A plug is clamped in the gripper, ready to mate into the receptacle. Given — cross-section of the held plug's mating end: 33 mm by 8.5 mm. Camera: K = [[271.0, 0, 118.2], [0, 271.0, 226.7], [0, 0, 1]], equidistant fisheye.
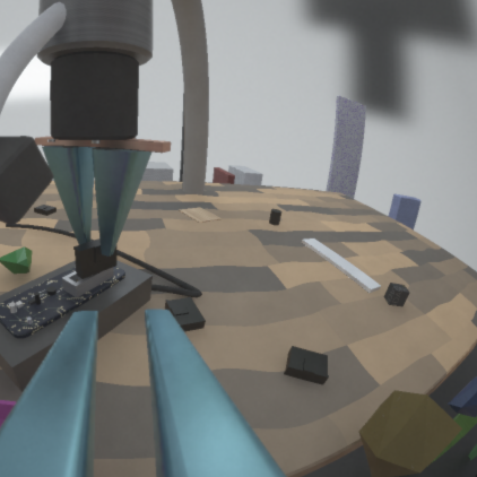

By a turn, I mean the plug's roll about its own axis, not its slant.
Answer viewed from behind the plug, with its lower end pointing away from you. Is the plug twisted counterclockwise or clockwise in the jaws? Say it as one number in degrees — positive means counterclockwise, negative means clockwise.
-20
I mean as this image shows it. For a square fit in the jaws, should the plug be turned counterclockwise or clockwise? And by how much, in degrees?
counterclockwise, 20°
